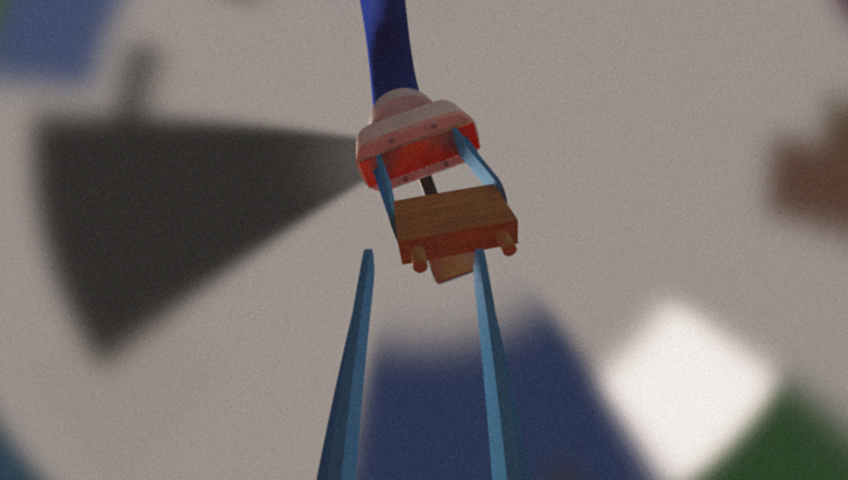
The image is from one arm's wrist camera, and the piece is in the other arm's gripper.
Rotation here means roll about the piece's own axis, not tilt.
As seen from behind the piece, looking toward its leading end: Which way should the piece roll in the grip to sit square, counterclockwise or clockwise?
Clockwise

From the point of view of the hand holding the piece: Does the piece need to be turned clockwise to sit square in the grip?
Yes
